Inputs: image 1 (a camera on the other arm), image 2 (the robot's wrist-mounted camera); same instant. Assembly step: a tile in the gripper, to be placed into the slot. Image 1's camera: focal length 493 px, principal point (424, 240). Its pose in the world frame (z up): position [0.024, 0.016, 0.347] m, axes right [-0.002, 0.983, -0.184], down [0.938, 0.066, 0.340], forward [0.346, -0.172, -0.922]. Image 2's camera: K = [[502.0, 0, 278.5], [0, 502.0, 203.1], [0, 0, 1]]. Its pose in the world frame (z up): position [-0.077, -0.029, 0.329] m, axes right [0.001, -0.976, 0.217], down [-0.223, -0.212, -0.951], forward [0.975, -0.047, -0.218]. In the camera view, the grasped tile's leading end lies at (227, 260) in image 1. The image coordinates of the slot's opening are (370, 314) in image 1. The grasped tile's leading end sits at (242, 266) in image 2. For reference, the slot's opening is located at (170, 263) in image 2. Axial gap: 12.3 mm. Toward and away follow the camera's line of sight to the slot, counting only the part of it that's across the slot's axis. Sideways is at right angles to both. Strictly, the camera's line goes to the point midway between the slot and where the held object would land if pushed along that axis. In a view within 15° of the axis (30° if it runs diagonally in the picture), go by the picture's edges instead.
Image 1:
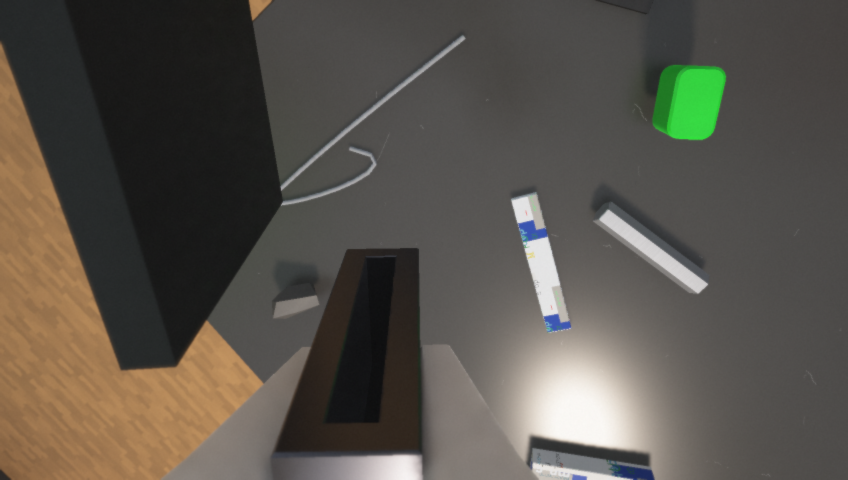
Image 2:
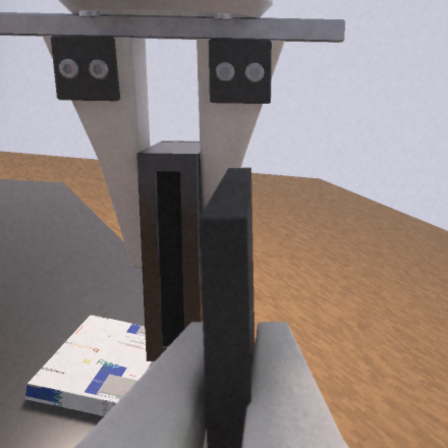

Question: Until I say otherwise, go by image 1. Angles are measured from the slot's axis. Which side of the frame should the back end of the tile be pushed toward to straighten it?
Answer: Right
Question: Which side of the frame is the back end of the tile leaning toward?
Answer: Left
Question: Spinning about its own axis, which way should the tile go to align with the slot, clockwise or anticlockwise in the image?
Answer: It should go clockwise.
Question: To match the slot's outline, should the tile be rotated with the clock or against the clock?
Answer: with
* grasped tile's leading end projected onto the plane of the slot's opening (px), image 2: (244, 252)
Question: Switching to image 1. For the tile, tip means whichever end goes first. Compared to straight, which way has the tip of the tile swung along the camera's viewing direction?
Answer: Away from the camera
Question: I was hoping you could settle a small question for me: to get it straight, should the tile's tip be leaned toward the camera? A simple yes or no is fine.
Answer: Yes
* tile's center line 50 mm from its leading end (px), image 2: (235, 345)
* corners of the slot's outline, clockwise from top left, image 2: (156, 171), (179, 172), (184, 347), (162, 346)
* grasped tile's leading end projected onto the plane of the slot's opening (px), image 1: (238, 327)
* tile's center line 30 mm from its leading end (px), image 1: (183, 66)
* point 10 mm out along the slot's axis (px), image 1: (368, 262)
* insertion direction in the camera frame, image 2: [-0.01, -0.23, 0.97]
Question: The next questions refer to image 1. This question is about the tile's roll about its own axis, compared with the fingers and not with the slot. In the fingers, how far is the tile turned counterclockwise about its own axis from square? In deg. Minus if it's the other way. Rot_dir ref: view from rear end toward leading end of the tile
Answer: 0.2
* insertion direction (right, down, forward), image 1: [0.01, 0.94, 0.34]
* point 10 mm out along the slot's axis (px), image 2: (163, 275)
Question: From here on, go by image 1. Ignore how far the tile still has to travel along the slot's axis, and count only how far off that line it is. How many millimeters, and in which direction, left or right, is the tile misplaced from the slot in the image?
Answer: 22.6 mm, left
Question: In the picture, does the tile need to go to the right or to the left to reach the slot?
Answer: It needs to go to the right.
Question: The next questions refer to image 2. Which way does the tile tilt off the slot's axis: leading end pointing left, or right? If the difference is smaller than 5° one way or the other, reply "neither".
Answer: neither
